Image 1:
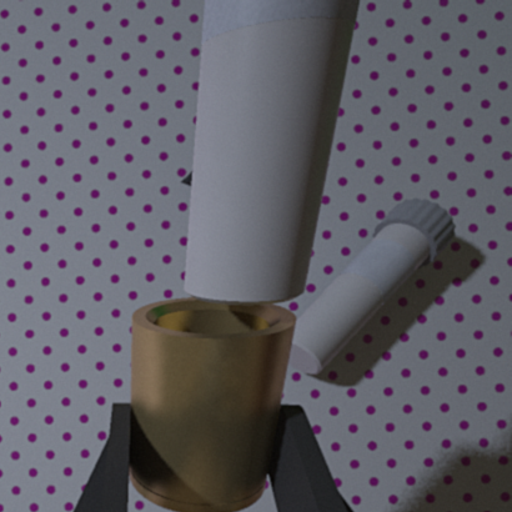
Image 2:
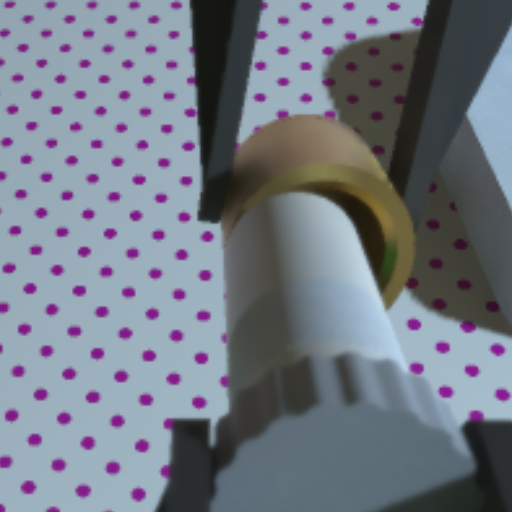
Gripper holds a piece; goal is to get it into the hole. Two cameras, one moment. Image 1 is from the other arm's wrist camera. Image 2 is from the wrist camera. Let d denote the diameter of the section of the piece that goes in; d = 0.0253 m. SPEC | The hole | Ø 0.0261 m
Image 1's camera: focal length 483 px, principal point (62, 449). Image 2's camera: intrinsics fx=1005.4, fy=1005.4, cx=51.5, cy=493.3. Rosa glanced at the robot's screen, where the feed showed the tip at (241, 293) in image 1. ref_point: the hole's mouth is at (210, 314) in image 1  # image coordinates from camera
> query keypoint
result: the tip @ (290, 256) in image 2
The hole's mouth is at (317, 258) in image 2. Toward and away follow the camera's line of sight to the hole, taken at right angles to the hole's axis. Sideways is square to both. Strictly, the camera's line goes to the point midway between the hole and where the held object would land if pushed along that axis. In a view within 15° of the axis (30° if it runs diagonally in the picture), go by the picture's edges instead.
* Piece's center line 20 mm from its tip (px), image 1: (254, 192)
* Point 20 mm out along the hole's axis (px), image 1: (220, 220)
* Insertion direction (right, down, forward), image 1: [0.06, 0.86, 0.50]
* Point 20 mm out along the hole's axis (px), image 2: (329, 294)
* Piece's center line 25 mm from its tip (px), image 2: (300, 307)
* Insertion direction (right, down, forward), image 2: [0.12, -0.53, 0.84]
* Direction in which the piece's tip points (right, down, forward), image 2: [0.13, -0.54, 0.83]
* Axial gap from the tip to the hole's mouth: 5 mm
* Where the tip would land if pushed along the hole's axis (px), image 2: (288, 248)
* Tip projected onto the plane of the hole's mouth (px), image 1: (239, 315)

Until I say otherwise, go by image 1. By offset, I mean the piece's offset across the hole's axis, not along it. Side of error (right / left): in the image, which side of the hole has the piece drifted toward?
Right

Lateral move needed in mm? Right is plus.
-6 mm

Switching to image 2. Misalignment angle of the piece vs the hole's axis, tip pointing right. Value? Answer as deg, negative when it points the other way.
1

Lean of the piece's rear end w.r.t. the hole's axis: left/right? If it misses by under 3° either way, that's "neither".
neither
